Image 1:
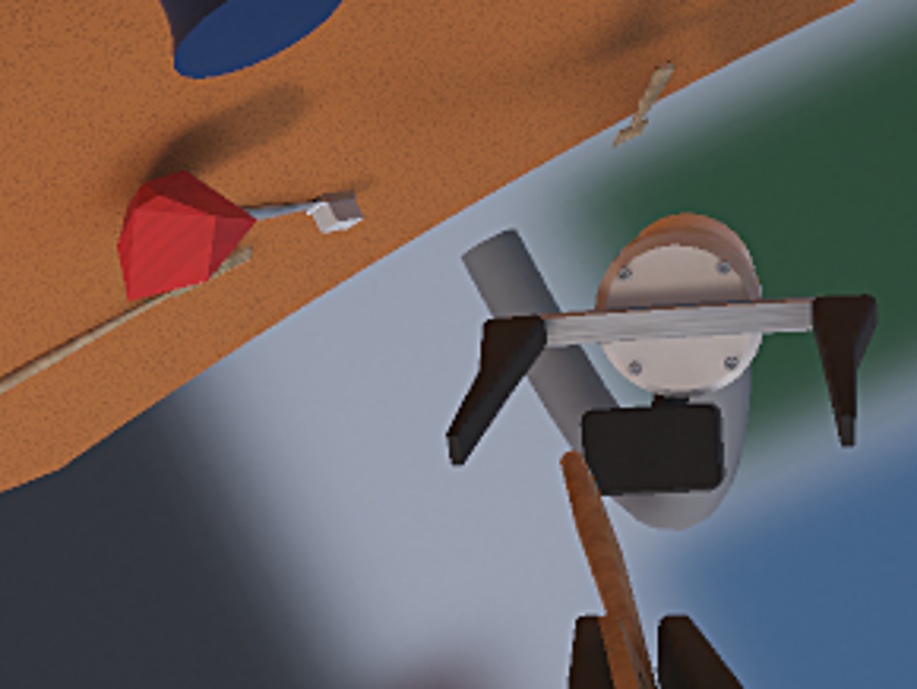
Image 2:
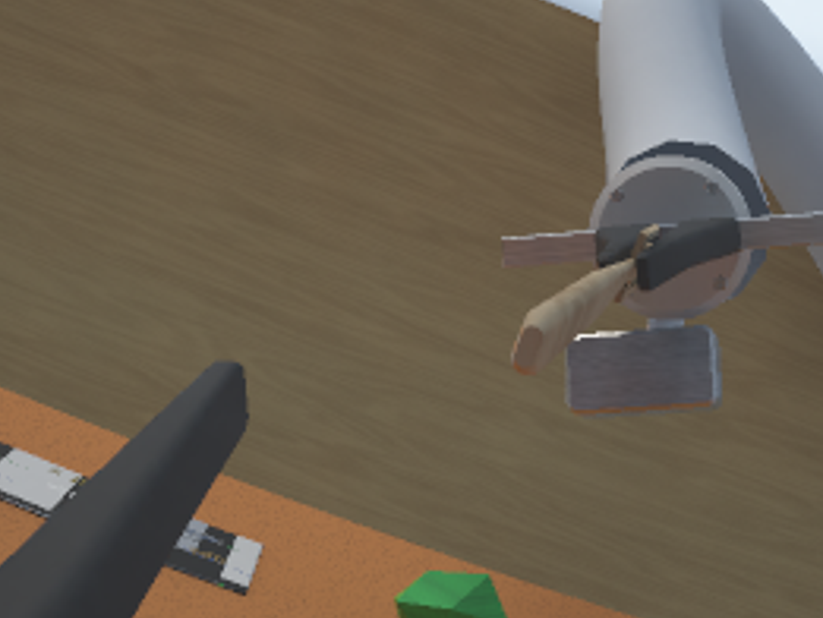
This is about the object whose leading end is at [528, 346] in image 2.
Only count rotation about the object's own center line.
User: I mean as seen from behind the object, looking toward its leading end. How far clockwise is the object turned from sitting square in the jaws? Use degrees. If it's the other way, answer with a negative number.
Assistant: -27
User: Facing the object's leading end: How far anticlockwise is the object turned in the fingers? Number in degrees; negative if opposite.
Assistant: -27
